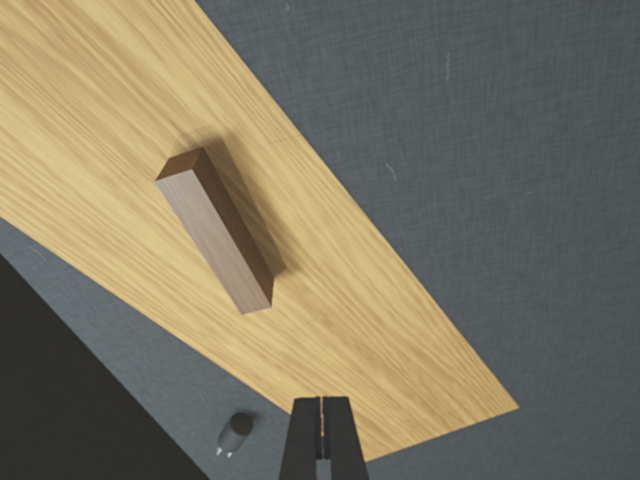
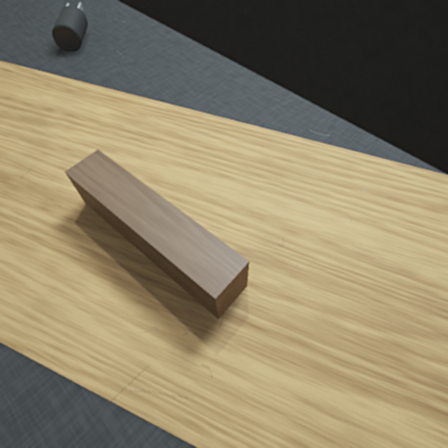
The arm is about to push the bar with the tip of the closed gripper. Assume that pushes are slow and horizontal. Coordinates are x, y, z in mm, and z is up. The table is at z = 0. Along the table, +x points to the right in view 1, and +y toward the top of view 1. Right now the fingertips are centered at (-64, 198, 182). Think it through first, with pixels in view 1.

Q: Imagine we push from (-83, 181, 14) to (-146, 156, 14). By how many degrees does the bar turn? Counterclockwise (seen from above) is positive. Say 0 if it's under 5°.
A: Center of mass: (223, 237)
Path: (283, 171) to (190, 207)
Looking along the push, its line passes 30 mm right of the center of mass.
Pushing on the right turns it counterclockwise.
Answer: 27
